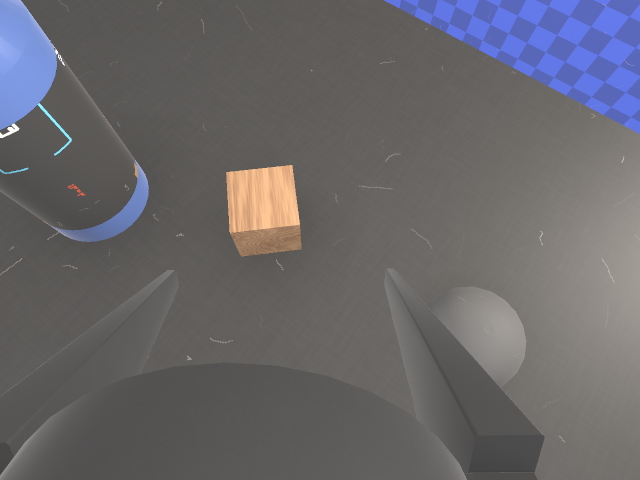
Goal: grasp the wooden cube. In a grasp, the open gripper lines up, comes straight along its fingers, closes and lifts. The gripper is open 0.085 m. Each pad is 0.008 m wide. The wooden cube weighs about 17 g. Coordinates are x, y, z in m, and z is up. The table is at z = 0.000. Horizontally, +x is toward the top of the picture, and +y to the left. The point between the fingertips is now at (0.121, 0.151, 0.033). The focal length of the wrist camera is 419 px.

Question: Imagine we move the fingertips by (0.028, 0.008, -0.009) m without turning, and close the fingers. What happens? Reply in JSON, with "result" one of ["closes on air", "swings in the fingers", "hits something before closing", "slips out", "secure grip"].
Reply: {"result": "secure grip"}

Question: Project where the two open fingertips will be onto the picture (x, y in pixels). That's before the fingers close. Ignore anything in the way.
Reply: (173, 223) and (359, 222)

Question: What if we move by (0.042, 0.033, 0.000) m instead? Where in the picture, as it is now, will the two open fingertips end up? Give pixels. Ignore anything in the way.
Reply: (115, 186) and (306, 185)

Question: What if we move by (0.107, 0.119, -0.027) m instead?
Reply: (3, 107) and (156, 107)

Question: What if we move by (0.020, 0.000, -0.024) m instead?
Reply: (198, 251) and (374, 250)

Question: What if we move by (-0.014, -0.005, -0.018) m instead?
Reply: (197, 321) and (392, 319)

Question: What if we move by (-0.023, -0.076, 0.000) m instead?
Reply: (365, 336) and (580, 334)

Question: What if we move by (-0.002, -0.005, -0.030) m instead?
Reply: (206, 300) and (385, 299)
